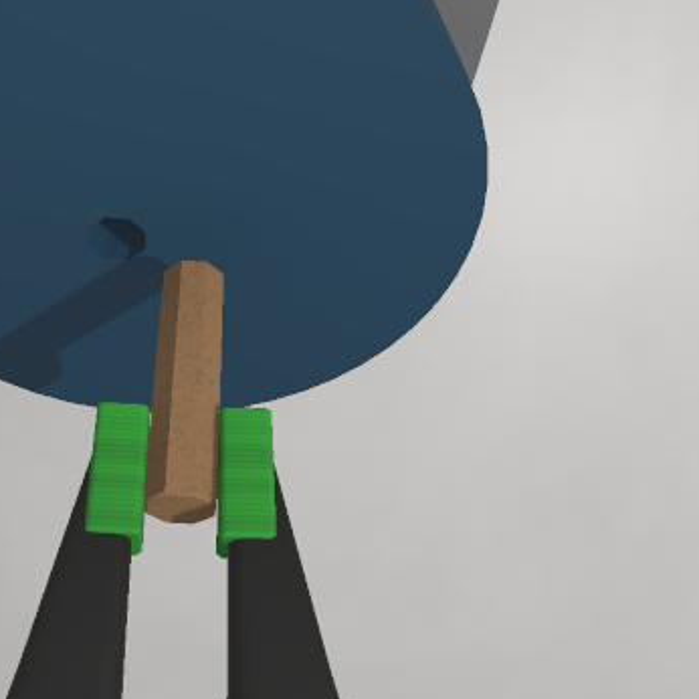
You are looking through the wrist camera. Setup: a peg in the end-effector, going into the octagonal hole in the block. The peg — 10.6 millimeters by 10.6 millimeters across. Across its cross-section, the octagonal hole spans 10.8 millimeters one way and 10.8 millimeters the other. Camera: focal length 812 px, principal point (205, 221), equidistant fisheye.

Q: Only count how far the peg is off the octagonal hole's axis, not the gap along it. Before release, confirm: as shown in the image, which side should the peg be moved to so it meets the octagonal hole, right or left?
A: Left
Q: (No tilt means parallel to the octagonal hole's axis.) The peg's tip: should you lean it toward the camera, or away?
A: away
